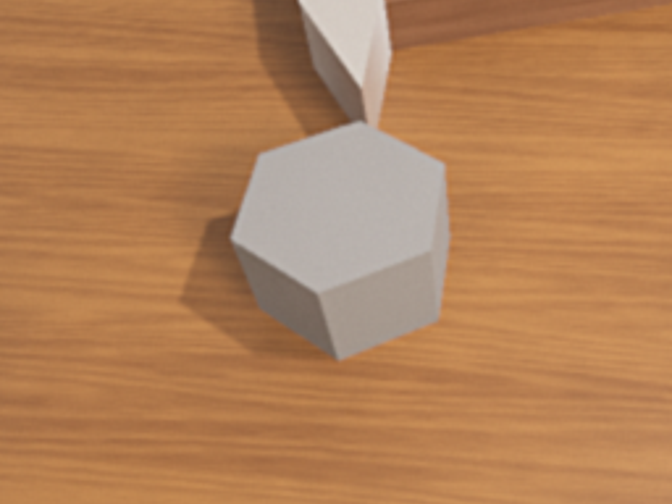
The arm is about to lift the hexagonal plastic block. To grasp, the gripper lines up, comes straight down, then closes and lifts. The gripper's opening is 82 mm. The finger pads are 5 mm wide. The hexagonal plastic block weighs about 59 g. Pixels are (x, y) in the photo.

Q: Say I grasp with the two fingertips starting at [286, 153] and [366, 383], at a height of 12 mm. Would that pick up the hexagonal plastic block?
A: Yes
